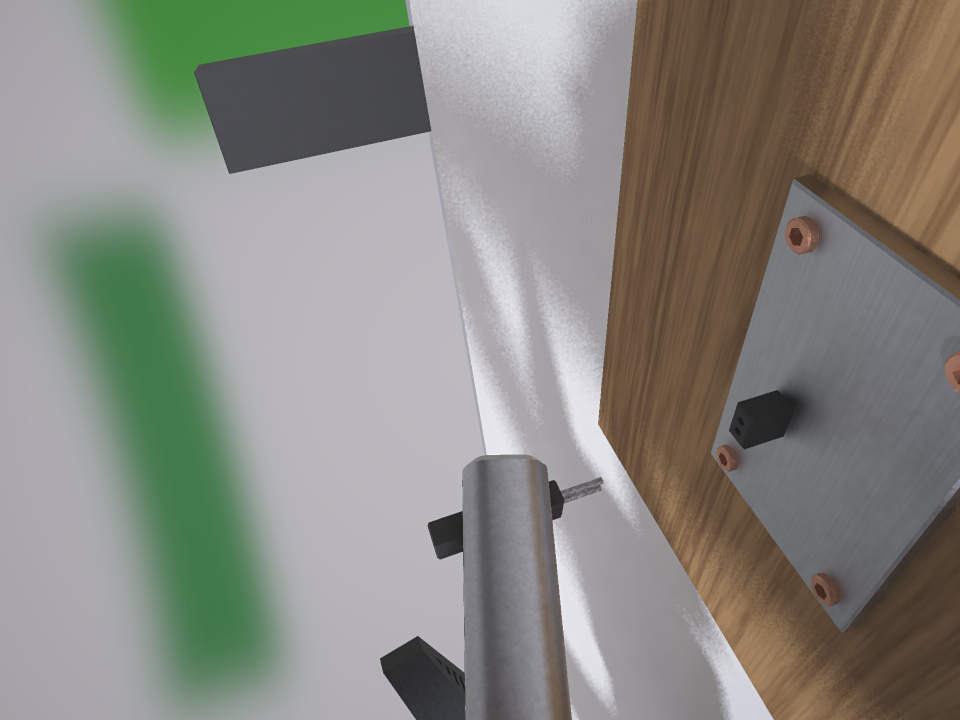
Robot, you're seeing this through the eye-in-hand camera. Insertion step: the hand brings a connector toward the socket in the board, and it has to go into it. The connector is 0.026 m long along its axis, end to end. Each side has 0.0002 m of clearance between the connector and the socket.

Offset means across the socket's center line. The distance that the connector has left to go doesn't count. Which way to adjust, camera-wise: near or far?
Far.
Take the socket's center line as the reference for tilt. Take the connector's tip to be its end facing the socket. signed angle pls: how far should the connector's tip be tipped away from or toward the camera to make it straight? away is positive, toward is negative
+2°
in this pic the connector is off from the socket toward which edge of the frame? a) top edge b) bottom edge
b
